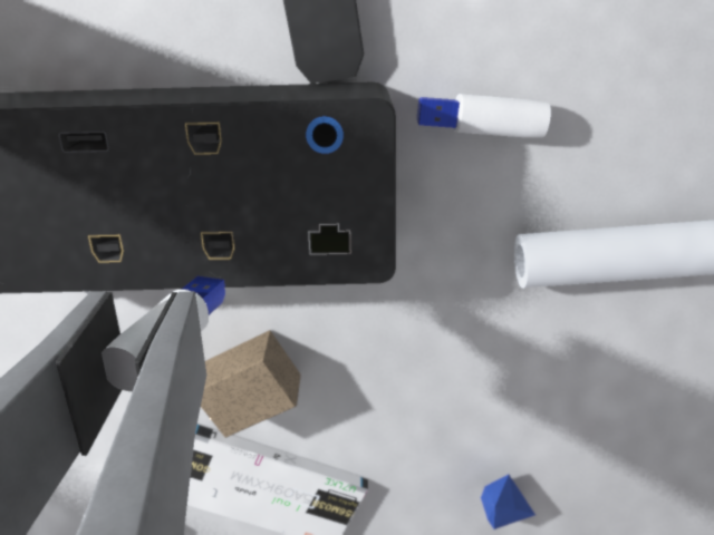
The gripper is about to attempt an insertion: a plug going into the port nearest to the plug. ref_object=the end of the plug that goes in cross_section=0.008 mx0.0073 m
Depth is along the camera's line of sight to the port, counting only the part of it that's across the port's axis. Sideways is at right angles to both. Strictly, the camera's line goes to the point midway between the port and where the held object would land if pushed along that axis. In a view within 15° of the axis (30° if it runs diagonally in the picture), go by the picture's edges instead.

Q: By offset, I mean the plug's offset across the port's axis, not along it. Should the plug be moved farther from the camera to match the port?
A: No
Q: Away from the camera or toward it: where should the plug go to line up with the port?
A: Toward it
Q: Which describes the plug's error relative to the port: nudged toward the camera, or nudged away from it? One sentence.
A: It's nudged away from the camera.
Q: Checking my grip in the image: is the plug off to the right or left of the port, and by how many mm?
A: Right, 3.8 mm
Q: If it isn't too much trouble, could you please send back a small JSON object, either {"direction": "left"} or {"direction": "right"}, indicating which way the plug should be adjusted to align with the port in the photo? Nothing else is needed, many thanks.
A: {"direction": "left"}
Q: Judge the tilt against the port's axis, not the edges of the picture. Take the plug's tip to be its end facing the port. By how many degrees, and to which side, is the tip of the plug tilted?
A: 15.1° to the right
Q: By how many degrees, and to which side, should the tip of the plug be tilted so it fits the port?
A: 15.1° to the left
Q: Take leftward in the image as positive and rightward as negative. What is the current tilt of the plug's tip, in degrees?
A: -15.1°
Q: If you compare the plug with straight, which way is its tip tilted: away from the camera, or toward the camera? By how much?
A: Toward the camera, 8.8 degrees
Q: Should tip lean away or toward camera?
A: away
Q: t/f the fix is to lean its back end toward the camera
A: true
